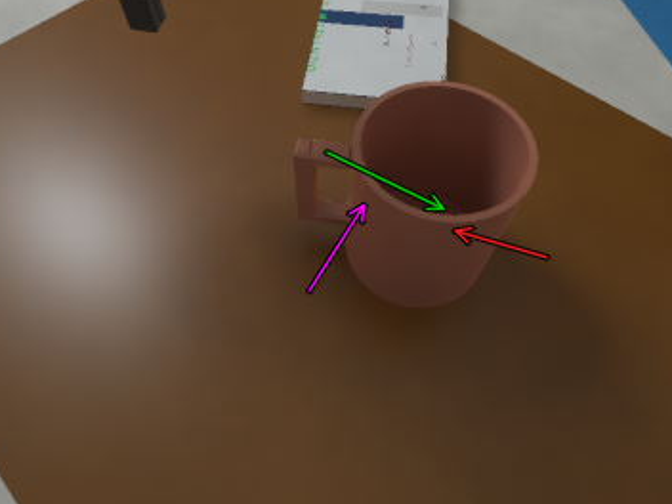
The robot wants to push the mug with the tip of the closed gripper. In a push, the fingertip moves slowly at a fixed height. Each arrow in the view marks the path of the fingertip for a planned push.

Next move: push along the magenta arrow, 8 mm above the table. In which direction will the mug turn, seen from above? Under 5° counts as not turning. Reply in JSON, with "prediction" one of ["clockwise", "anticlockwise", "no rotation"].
{"prediction": "clockwise"}
